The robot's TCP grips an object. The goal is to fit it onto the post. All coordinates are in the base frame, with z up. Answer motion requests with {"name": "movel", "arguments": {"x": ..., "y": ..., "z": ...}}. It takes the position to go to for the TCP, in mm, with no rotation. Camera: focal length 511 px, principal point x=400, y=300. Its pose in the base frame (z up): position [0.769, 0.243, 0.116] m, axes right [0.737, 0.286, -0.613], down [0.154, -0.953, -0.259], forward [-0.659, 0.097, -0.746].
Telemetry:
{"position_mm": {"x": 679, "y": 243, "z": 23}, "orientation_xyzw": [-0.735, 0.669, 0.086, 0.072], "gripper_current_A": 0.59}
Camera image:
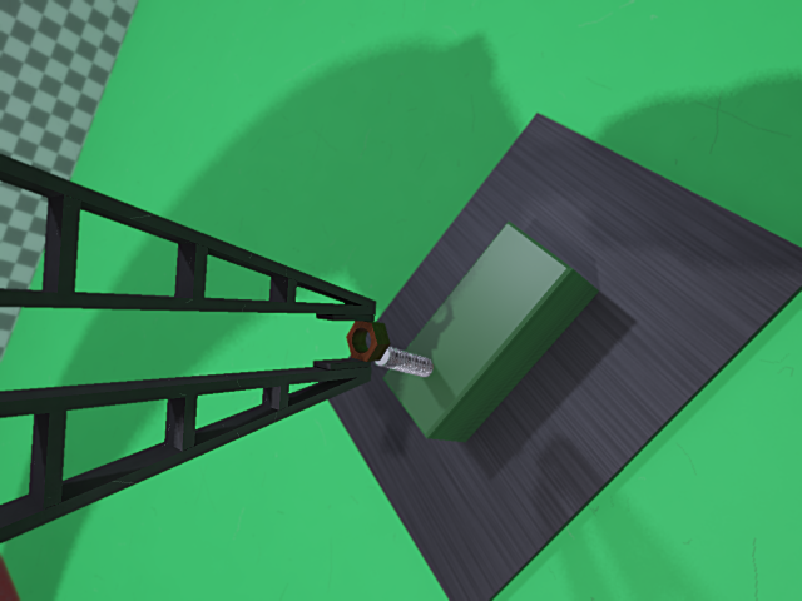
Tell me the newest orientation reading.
[-0.735, 0.669, 0.086, 0.072]

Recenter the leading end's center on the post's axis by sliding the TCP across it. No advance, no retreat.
{"name": "movel", "arguments": {"x": 672, "y": 239, "z": 23}}

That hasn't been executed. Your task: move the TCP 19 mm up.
{"name": "movel", "arguments": {"x": 679, "y": 243, "z": 42}}
